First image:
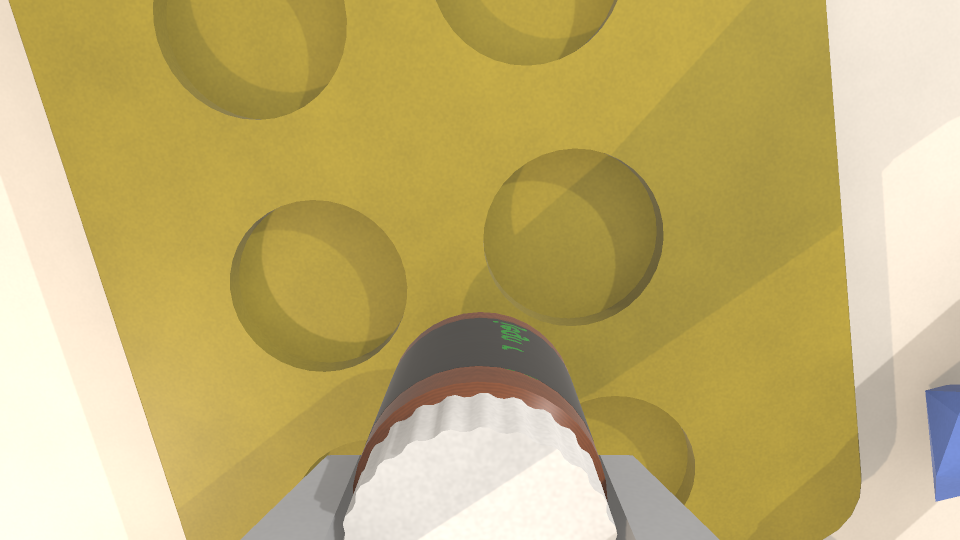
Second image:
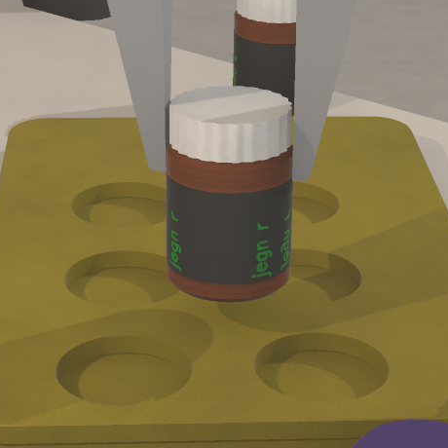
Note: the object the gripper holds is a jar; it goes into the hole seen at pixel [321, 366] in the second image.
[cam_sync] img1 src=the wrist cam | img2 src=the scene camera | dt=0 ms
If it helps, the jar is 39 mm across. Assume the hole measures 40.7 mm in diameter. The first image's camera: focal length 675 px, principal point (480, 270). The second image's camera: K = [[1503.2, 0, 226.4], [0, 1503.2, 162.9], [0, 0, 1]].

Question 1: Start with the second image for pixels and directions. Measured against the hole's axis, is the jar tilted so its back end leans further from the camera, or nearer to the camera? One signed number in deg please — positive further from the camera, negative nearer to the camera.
2.3
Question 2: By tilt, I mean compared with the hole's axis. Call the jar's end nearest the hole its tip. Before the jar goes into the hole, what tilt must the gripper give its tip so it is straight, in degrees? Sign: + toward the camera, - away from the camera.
-2.3°
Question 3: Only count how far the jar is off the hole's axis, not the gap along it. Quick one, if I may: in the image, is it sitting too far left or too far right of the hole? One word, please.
left
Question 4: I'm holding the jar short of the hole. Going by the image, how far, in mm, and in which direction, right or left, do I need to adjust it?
29.6 mm, right
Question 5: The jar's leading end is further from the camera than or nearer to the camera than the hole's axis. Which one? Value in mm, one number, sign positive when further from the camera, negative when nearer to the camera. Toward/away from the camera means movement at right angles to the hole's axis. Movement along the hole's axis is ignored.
28.8
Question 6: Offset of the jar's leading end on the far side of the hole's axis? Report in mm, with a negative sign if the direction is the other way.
28.8
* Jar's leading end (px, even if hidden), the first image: (481, 397)
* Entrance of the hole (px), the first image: (612, 473)
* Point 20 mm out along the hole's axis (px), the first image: (629, 521)
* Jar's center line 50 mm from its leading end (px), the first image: (479, 526)
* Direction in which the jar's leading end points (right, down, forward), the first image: [0.01, -0.19, 0.98]
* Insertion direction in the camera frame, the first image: [0.00, -0.22, 0.97]
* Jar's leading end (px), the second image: (228, 277)
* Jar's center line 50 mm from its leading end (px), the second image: (230, 128)
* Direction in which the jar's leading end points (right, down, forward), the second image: [-0.01, 0.94, 0.35]
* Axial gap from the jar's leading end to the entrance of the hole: 13.7 mm
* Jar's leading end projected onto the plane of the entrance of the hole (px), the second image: (227, 316)
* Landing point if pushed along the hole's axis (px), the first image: (481, 373)
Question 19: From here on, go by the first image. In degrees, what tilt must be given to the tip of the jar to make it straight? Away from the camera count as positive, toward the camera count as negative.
-2.3°
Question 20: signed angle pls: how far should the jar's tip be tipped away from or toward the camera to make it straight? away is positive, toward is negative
-2.3°
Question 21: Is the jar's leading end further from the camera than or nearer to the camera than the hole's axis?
Nearer
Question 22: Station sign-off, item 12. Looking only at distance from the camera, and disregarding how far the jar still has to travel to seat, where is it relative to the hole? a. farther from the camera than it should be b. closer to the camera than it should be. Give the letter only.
b
